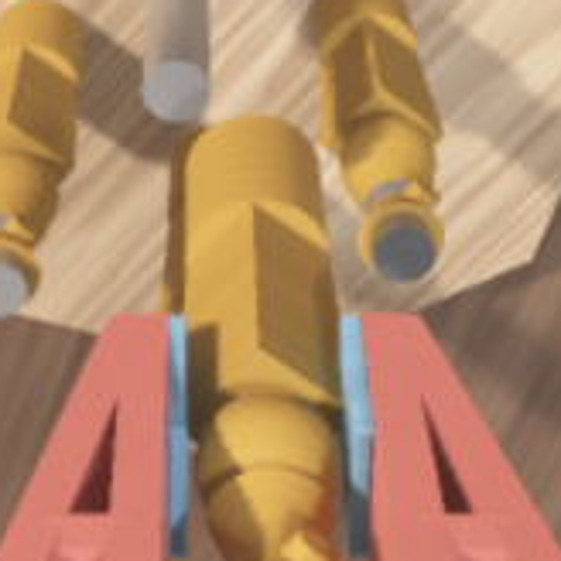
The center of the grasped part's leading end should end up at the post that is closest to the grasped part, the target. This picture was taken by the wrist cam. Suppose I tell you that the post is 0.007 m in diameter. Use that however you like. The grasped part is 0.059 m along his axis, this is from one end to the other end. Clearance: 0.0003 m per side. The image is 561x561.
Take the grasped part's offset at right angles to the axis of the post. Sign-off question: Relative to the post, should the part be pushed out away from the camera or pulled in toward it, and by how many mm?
In toward the camera, 1.7 mm
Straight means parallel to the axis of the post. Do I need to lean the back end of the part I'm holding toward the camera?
Yes.
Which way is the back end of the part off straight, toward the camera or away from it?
Away from the camera, by 2°.
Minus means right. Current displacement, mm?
-7.4 mm
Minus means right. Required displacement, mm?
7.4 mm
